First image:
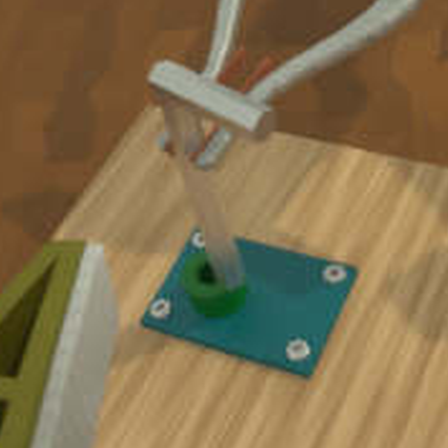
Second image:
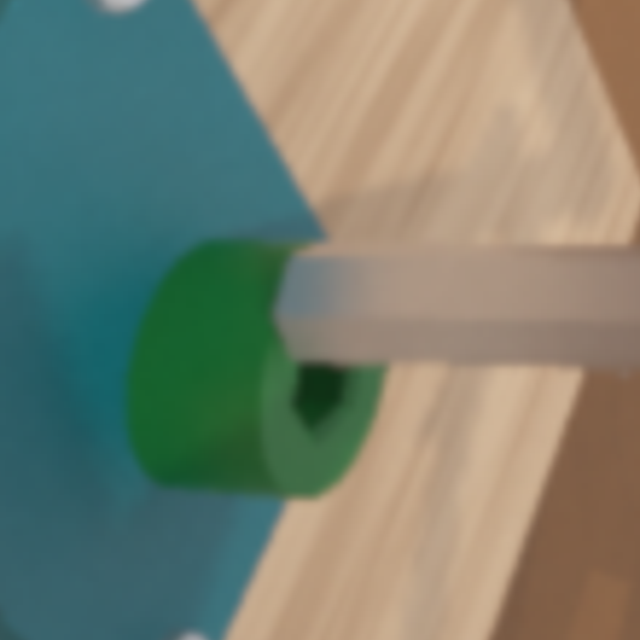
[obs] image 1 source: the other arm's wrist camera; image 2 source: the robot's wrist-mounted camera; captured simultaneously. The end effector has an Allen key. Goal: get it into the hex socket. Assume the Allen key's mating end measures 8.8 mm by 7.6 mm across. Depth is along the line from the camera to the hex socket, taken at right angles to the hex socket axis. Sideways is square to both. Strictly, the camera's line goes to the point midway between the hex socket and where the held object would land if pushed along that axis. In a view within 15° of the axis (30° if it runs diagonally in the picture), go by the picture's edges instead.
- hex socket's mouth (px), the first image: (210, 272)
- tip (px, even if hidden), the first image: (231, 280)
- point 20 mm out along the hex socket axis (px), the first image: (194, 230)
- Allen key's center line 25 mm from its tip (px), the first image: (215, 229)
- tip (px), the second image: (302, 300)
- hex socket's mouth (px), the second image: (330, 370)
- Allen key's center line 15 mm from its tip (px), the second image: (480, 303)
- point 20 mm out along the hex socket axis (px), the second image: (566, 387)
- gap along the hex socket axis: 0 mm
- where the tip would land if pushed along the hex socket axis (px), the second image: (298, 300)
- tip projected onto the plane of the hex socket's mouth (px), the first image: (231, 280)

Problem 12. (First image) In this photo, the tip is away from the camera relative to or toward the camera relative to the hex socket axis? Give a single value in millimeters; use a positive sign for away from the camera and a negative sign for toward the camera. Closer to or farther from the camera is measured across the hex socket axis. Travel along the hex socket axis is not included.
-6

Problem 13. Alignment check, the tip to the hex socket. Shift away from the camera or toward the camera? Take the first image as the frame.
away

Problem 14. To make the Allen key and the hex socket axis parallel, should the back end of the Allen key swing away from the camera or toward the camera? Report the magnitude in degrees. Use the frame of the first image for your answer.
2.5° away

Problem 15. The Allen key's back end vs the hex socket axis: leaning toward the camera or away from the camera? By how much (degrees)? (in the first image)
2.5° toward
